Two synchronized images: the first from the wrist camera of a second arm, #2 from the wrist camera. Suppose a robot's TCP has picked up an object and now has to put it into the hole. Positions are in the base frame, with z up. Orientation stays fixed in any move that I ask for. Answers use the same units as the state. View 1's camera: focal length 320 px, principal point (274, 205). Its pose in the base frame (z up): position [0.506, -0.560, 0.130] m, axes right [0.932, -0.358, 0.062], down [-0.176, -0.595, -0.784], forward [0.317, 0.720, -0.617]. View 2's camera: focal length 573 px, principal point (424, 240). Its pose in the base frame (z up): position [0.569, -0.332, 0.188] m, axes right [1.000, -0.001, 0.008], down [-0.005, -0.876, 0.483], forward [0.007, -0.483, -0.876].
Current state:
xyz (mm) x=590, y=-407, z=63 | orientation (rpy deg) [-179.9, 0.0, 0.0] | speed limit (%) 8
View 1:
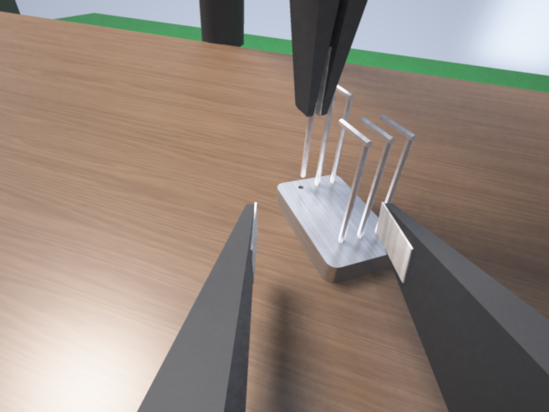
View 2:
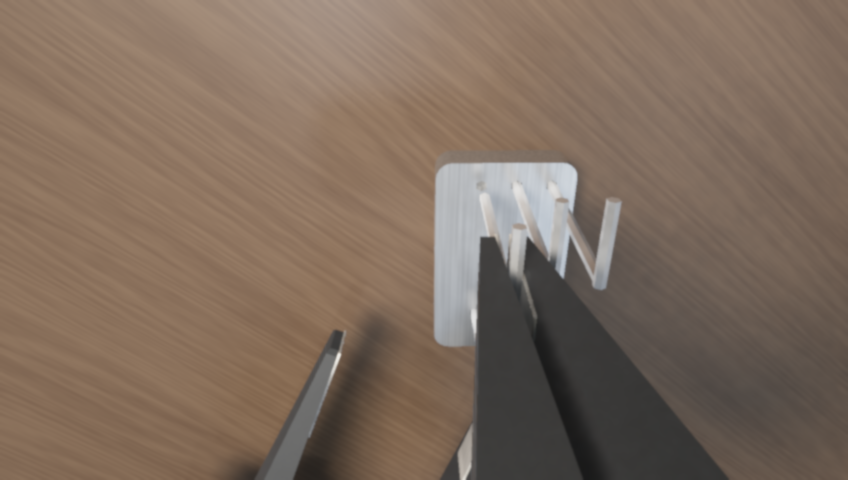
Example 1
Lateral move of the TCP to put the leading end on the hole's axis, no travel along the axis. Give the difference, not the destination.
x=0, y=0, z=0
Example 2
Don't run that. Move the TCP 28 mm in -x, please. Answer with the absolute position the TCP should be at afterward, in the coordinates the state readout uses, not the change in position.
x=562, y=-407, z=63
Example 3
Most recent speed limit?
8%
